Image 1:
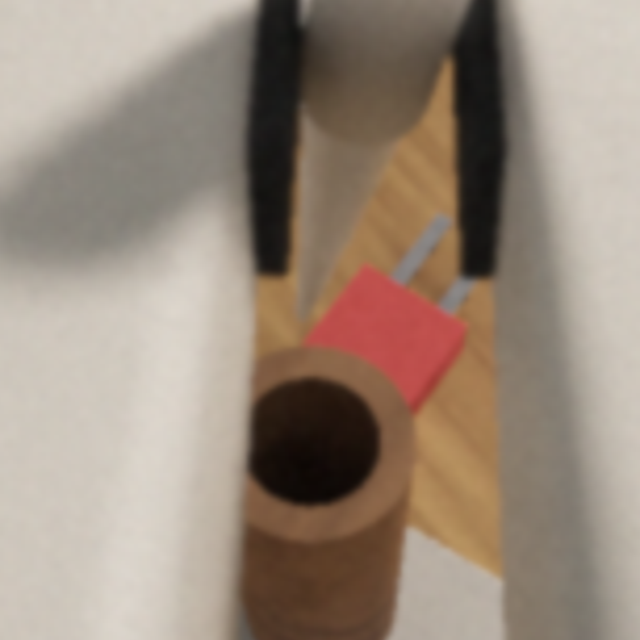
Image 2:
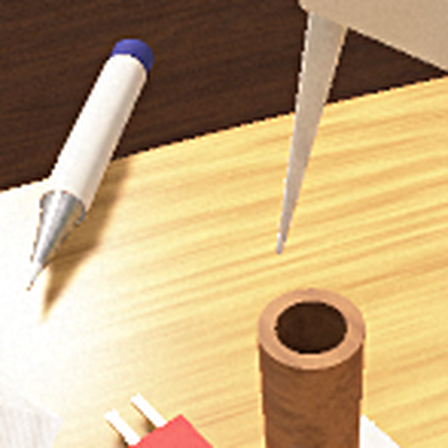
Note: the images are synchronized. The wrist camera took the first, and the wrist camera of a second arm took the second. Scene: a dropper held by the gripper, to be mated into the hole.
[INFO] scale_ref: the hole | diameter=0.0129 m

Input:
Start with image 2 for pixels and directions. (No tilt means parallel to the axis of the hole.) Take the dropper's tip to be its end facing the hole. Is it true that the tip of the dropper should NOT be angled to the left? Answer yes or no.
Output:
yes

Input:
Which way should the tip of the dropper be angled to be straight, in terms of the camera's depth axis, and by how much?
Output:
Away from the camera, 2.0°

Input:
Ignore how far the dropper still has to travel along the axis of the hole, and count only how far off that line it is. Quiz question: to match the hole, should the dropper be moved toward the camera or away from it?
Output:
Toward it

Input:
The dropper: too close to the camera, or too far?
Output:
Too far

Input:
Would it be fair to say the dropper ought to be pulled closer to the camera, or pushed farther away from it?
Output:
pulled

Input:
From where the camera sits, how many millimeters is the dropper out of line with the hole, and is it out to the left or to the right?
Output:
5.1 mm, to the left

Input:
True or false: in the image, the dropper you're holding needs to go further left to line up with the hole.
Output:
False
